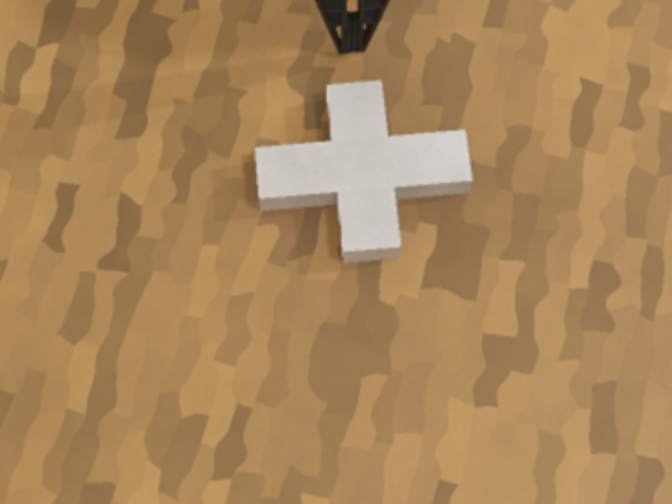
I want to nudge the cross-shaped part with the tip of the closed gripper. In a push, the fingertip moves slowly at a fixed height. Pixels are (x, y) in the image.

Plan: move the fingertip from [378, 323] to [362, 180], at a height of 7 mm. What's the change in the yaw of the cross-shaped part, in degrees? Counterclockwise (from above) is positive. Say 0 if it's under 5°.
0
